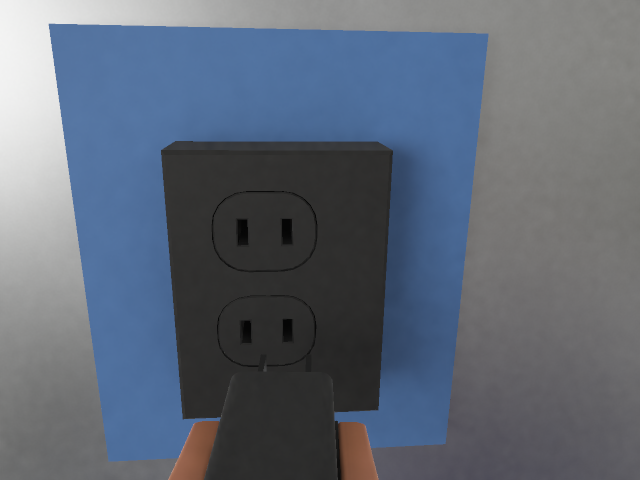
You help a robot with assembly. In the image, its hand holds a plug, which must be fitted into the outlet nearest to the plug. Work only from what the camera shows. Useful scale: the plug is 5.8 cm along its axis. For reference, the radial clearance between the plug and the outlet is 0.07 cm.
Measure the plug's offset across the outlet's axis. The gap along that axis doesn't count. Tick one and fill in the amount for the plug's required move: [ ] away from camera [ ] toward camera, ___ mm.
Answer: Toward camera, 3.3 mm
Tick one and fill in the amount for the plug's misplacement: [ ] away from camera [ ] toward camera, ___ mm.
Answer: Away from camera, 3.3 mm
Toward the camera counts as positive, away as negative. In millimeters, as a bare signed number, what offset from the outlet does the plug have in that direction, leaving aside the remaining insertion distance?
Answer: -3.3
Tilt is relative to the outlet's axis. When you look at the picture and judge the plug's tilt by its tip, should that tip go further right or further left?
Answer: The tip should go further left.
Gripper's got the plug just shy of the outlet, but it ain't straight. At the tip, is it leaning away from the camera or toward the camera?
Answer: Toward
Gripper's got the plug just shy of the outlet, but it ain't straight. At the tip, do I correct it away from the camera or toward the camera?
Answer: Away
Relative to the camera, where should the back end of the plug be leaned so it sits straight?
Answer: Toward the camera
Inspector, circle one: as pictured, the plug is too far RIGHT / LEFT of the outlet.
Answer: Right
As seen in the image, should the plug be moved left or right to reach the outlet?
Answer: Left
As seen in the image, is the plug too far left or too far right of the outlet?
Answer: Too far right
